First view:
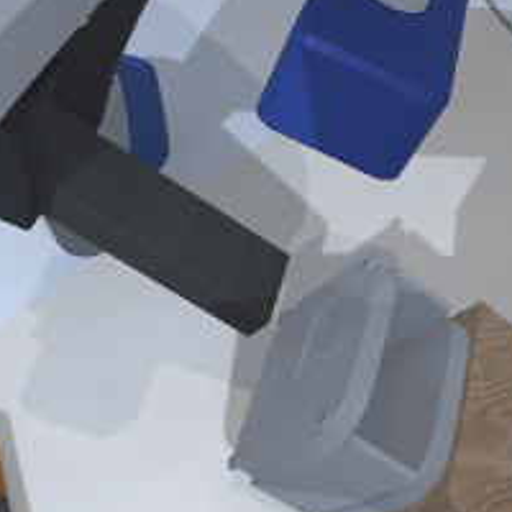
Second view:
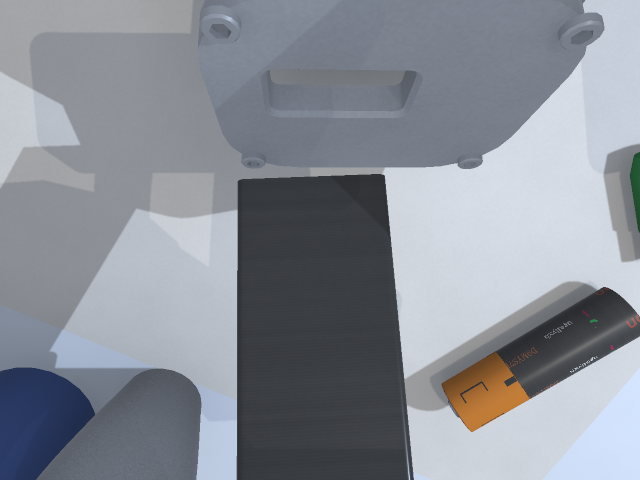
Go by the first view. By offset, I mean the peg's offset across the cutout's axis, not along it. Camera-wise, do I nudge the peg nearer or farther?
nearer

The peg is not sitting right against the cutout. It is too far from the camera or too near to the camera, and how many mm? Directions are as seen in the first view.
Too far from the camera, by 6 mm.

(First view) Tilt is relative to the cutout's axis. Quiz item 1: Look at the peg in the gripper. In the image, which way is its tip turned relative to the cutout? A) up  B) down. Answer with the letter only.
A

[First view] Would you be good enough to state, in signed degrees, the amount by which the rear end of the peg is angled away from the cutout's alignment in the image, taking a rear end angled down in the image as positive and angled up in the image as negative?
+2°

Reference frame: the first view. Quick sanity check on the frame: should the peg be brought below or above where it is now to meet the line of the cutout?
Below

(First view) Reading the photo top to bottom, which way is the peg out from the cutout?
Toward the top

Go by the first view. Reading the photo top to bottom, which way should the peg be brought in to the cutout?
Toward the bottom
